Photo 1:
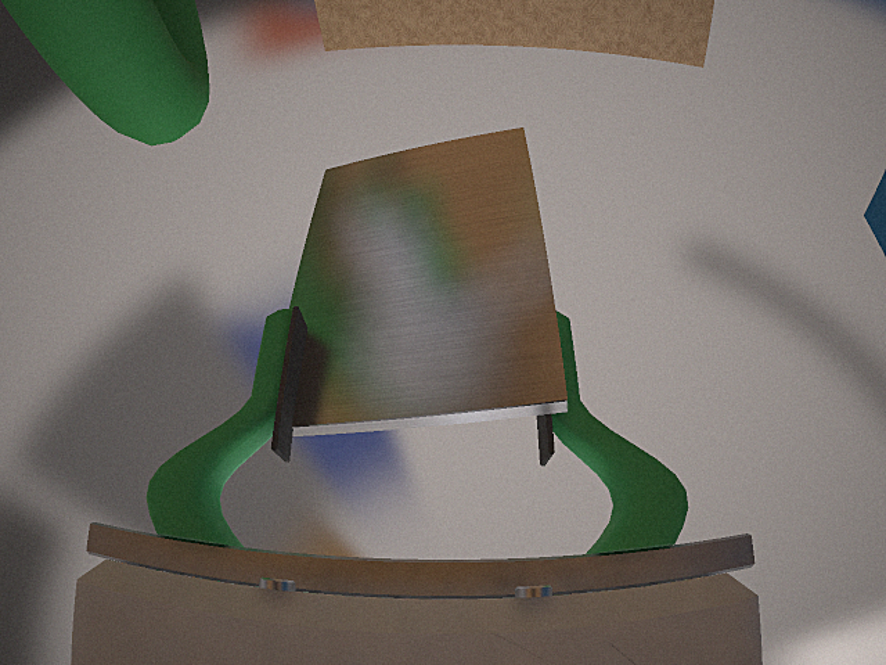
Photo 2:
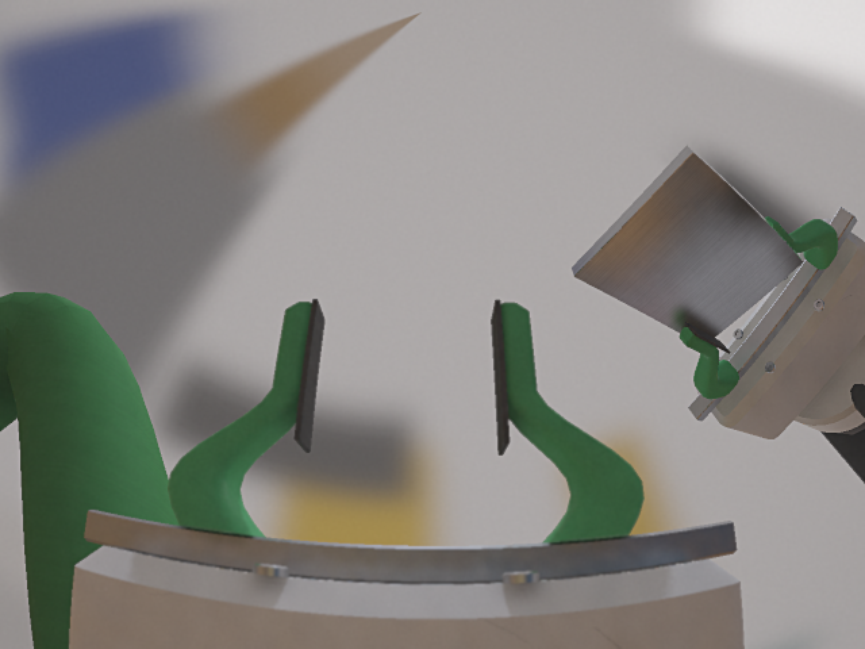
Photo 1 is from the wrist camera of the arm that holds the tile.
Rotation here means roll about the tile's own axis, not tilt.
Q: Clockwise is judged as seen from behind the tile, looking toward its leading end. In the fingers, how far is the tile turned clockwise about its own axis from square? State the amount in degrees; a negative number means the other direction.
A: -15

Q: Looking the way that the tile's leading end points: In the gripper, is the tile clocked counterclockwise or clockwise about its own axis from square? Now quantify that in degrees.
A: Counterclockwise, 15 deg

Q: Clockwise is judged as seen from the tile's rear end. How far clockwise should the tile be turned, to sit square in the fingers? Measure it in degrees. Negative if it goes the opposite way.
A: 15

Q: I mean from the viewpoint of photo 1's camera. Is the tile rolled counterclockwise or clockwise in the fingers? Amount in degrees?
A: Counterclockwise, 15 deg
